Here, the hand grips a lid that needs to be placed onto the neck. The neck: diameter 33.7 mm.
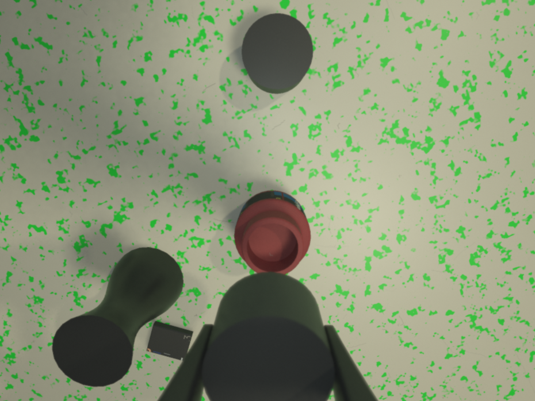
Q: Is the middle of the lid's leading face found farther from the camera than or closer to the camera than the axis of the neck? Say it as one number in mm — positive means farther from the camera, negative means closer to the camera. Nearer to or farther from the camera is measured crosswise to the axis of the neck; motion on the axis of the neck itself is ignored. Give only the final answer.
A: 5.2
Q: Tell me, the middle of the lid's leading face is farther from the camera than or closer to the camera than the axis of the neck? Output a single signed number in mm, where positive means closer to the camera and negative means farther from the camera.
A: -5.2
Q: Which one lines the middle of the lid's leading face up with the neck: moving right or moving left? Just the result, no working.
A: right
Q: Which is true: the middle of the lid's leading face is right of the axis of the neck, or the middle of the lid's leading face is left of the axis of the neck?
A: left
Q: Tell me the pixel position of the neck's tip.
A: (272, 248)
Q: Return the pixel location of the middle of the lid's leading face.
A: (268, 319)
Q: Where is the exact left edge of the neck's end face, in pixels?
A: (242, 248)
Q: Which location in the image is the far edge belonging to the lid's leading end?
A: (268, 364)
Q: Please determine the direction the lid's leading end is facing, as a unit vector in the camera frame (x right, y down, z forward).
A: [0.01, -0.21, 0.98]
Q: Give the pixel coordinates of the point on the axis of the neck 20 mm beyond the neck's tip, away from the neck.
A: (272, 262)
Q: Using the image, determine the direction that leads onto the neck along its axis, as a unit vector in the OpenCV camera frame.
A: [0.01, -0.20, 0.98]
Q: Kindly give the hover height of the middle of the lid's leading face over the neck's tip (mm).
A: 61.3 mm
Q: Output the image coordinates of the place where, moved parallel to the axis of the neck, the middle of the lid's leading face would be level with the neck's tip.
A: (269, 257)
